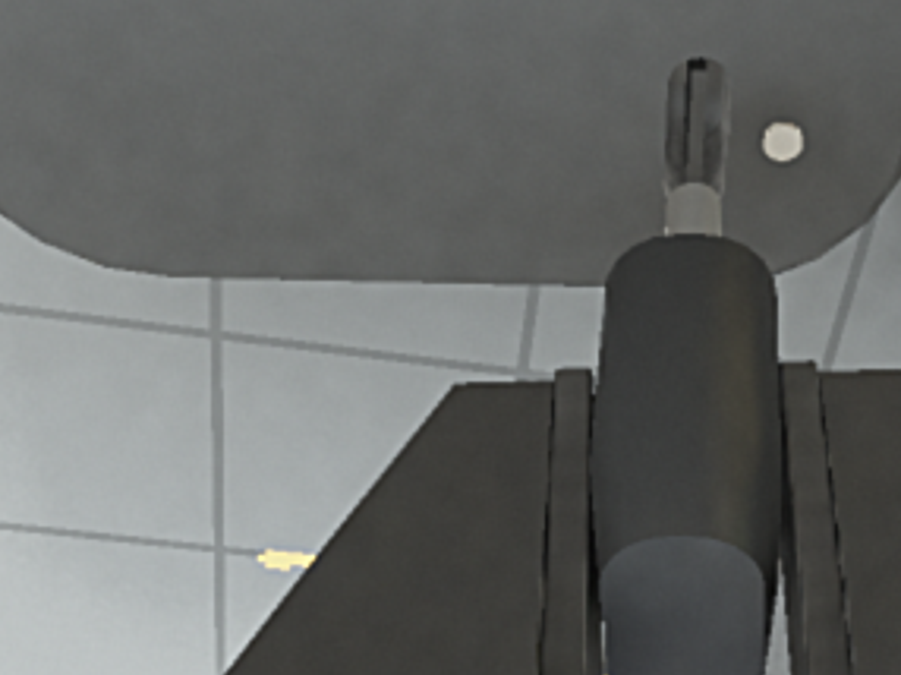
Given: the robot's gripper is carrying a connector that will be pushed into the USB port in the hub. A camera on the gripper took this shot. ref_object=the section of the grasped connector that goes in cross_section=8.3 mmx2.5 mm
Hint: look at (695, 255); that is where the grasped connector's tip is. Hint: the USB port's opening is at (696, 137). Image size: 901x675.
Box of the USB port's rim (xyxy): [664, 58, 731, 210]
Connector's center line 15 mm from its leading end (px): (688, 469)
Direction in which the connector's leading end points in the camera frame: [0.02, -0.71, 0.70]
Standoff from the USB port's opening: 10.2 mm
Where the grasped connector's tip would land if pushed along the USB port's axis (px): (690, 137)
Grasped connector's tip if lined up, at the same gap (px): (702, 255)

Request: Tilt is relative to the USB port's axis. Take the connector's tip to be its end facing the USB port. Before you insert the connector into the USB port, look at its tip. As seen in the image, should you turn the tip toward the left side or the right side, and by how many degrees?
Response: The left side, 2 degrees

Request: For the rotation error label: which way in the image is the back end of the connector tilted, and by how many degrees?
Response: Left, 2°

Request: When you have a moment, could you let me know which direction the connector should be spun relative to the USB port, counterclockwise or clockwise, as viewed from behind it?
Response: Clockwise

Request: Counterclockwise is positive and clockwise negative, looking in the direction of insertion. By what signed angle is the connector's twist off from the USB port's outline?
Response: +4°

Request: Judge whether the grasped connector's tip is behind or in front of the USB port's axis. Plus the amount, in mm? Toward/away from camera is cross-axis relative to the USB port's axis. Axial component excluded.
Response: 0.0 mm
